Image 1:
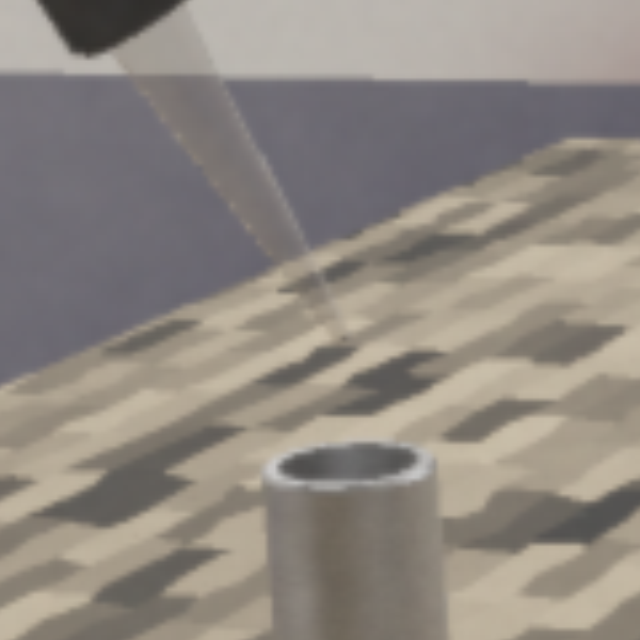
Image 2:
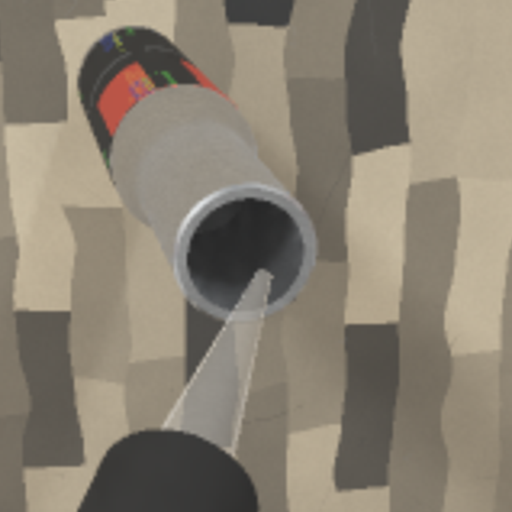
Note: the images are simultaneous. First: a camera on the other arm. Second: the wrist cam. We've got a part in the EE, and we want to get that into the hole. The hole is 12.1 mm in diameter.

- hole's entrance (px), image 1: (348, 463)
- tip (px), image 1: (343, 338)
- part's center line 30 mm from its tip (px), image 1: (153, 36)
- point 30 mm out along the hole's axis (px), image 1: (321, 112)
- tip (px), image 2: (263, 276)
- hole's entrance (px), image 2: (245, 255)
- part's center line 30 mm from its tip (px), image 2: (184, 474)
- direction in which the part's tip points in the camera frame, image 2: [0.37, -0.60, 0.71]
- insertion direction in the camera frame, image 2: [0.01, -0.39, 0.92]
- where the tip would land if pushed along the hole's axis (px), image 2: (243, 246)
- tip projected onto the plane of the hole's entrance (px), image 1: (352, 459)

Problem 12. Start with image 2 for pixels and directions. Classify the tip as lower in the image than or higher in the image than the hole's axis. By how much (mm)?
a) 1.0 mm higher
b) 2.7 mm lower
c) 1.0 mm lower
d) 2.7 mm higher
a

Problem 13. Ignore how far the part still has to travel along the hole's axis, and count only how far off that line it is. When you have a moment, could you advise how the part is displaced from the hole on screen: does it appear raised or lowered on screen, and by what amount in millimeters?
Raised, 1.0 mm

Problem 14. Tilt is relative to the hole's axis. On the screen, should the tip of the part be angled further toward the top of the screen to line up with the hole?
No

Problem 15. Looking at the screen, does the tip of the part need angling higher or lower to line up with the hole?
Lower

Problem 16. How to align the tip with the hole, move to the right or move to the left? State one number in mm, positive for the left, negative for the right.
-0.2

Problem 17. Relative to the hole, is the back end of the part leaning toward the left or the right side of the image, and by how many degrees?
Toward the left side, 21.1 degrees

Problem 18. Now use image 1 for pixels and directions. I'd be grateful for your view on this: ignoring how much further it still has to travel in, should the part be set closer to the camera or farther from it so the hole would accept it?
closer

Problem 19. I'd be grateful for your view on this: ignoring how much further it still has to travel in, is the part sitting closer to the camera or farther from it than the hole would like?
farther
